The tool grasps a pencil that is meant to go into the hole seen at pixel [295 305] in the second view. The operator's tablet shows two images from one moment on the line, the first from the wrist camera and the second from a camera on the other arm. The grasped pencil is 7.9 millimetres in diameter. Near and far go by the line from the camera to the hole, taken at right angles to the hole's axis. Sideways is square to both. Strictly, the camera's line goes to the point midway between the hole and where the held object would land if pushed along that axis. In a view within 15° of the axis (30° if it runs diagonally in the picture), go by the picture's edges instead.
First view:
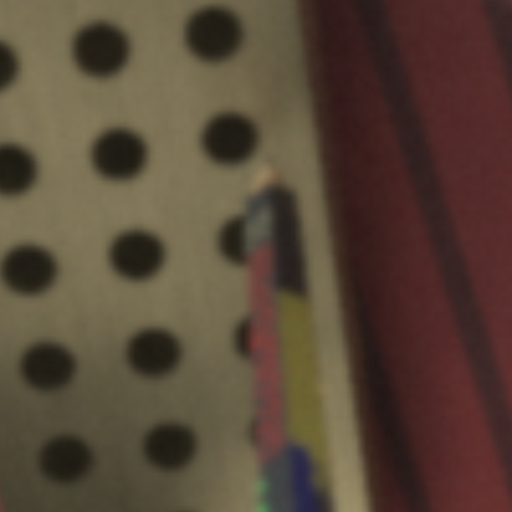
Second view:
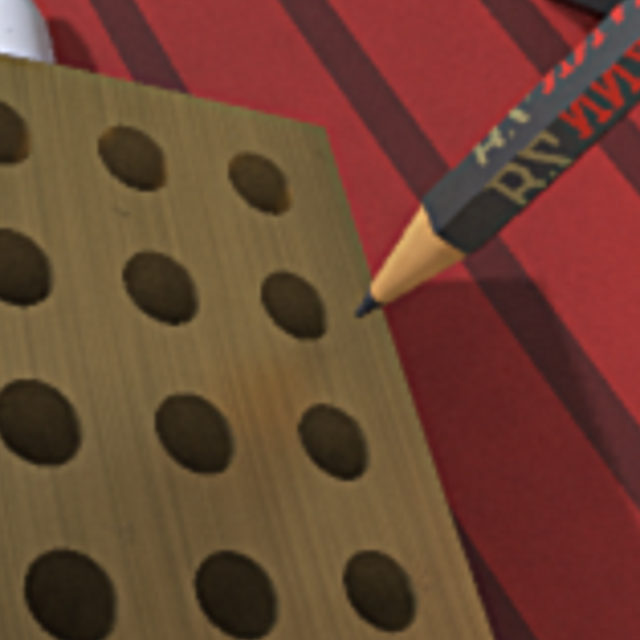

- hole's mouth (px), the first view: (230, 139)
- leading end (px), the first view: (268, 160)
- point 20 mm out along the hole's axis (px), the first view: (232, 198)
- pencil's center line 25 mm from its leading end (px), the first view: (275, 238)
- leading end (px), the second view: (357, 315)
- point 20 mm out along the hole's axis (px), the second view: (411, 188)
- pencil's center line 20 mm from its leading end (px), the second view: (479, 198)
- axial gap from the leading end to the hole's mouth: 3 mm
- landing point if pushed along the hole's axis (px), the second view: (340, 331)
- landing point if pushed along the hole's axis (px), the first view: (268, 151)
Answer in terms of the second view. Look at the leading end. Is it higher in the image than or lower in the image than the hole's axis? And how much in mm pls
5 mm lower
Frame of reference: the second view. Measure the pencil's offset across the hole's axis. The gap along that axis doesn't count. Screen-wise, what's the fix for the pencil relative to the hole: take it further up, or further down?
Take it further up on the screen.
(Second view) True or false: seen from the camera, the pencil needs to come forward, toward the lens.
True
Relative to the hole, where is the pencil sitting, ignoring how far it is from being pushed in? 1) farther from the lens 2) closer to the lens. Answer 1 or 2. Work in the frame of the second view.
1
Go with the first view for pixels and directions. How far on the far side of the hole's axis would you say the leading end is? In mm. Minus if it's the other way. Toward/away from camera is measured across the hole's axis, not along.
2
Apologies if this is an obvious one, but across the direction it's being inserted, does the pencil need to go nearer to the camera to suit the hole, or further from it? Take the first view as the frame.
nearer
